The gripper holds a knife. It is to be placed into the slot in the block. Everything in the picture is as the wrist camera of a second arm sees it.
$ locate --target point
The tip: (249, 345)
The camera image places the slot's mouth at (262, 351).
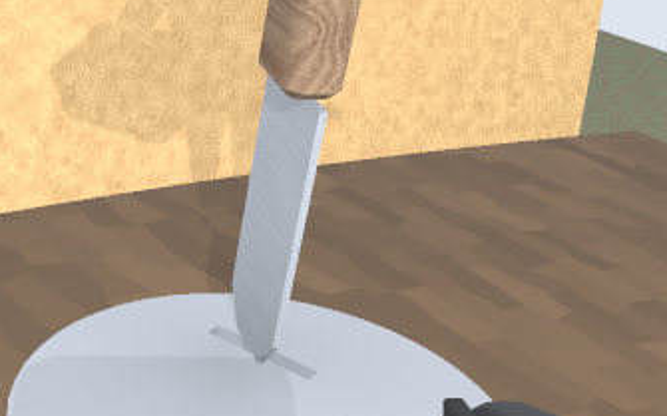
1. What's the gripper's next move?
Tilt the knife's rear end 6 degrees away from the camera, pivoting on its tip. Roll it 34 degrees counterclockwise, as seen from its rear end. Move the knife 2.9 mm right and 2.5 mm away from the camera. Then slide it straight in.
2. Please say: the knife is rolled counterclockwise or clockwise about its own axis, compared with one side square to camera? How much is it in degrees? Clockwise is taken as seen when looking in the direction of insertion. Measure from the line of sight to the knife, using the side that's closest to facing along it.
Counterclockwise, 27 degrees
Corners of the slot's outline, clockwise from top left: (207, 332), (218, 325), (318, 372), (308, 379)
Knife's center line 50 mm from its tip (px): (289, 128)
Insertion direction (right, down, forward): [-0.15, 0.82, 0.55]
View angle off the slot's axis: 60 degrees
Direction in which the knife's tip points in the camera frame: [-0.15, 0.75, 0.64]
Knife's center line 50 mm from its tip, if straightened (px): (288, 117)
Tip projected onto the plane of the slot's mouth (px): (247, 355)
